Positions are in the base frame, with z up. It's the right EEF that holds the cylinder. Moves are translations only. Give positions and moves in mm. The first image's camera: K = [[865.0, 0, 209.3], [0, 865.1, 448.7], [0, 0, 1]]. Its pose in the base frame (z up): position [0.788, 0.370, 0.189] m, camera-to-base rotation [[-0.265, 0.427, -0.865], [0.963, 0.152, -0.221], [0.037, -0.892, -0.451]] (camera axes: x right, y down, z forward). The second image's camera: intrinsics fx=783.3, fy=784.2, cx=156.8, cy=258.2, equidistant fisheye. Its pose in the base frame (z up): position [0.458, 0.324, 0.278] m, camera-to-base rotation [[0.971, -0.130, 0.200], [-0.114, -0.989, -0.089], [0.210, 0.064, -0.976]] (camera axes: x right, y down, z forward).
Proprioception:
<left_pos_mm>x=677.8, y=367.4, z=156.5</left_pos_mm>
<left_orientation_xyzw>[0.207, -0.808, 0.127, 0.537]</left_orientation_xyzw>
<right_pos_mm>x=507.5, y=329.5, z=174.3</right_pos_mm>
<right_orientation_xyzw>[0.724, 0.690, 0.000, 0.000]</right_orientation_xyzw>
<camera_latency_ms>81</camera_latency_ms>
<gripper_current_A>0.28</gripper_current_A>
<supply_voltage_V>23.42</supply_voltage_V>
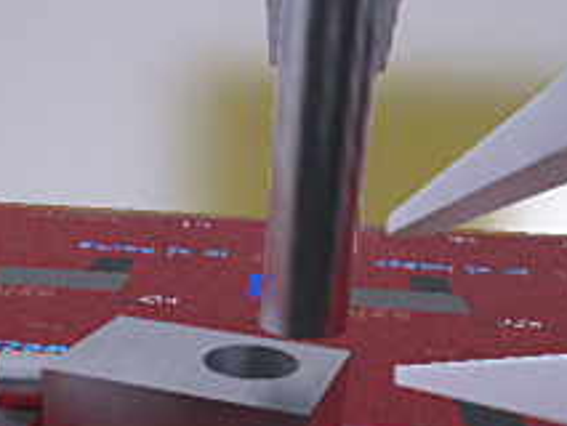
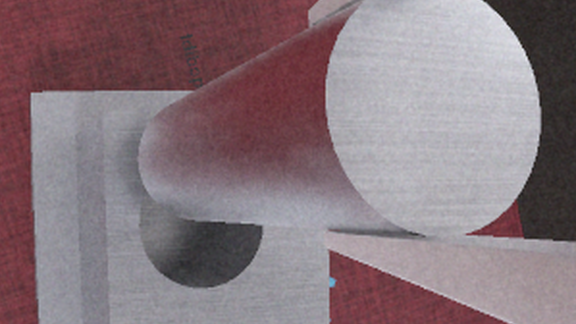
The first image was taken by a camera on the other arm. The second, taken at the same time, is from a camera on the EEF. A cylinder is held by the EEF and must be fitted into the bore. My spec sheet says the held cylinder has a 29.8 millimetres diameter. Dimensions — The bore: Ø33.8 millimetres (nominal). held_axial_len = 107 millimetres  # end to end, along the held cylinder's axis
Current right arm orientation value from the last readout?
[0.724, 0.690, 0.000, 0.000]
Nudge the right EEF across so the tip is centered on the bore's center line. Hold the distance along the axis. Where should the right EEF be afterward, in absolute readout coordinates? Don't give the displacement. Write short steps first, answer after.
Now at x=507.5, y=329.5, z=174.3
Move by x=3.1, y=-16.5, z=0.0
x: 507.5 + 3.1 = 510.6
y: 329.5 - 16.5 = 313.0
z: 174.3 + 0.0 = 174.3
Answer: x=510.6, y=313.0, z=174.3
